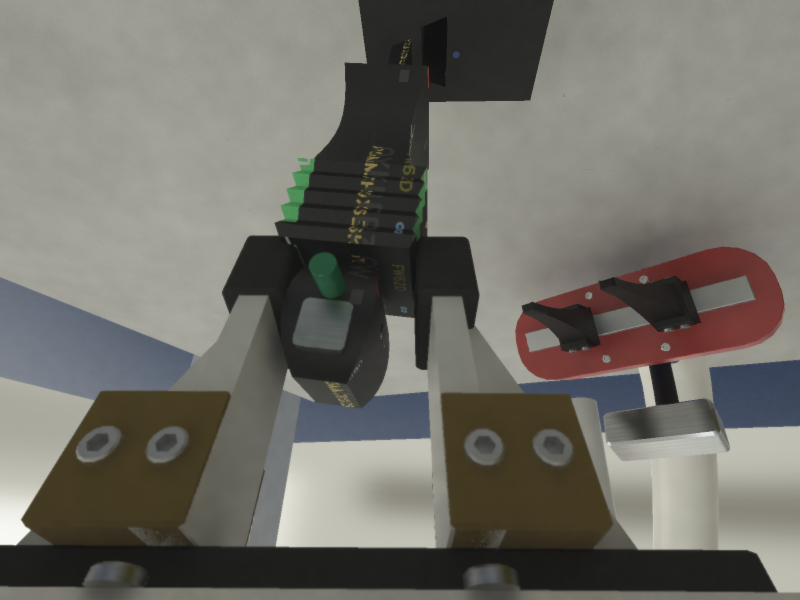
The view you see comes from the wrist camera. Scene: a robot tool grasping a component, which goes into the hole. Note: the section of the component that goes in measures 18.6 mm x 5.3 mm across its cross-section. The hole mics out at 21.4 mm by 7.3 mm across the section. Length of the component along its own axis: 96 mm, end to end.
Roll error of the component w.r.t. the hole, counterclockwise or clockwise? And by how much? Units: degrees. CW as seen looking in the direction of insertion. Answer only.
0°
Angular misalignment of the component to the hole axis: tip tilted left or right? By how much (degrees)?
Right, 5°
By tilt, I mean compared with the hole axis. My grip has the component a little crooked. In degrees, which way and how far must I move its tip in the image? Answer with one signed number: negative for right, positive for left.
5°
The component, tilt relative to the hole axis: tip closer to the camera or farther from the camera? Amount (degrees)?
Closer, 1°
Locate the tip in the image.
x=403, y=68
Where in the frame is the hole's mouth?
x=434, y=54
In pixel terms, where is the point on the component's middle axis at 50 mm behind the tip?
x=373, y=202
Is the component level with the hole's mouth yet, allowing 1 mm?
No
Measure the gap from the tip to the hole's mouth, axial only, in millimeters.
4.8 mm
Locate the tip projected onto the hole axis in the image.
x=433, y=64
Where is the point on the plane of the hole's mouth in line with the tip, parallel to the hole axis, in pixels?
x=404, y=58
